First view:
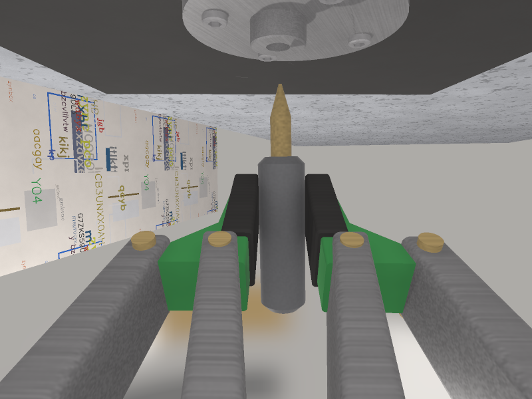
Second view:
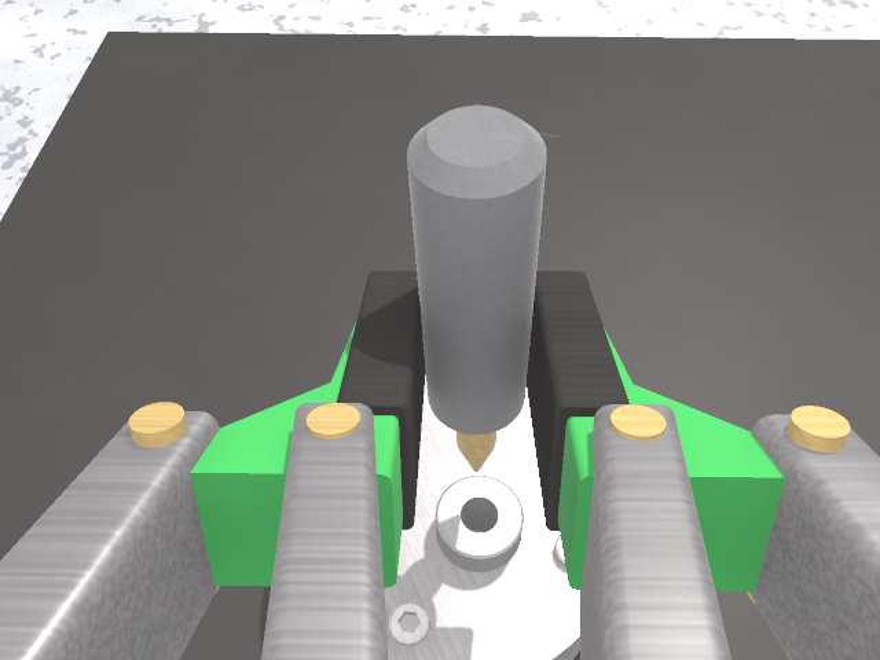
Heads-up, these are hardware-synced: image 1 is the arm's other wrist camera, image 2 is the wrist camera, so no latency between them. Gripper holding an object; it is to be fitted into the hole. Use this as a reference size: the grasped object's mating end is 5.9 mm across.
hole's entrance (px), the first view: (278, 47)
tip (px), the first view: (280, 84)
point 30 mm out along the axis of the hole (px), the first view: (277, 162)
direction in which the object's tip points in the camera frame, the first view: [-0.02, -0.99, -0.13]
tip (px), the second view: (476, 469)
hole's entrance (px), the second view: (479, 514)
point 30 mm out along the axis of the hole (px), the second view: (484, 421)
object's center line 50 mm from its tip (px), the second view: (476, 246)
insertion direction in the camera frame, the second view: [0.02, 0.61, 0.79]
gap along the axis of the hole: 8.4 mm
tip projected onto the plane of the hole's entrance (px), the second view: (475, 492)
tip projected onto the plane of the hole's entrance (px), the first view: (280, 52)
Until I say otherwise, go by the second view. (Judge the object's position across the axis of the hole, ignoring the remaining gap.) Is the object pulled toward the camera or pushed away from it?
pushed
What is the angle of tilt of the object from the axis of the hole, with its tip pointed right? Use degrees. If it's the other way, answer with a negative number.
1
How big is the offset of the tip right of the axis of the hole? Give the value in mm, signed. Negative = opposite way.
-0.9
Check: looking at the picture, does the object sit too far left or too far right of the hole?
Too far left
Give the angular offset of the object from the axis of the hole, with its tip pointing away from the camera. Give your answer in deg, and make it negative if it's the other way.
-1
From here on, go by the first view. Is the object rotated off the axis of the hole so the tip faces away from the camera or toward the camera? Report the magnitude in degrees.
toward, 1°
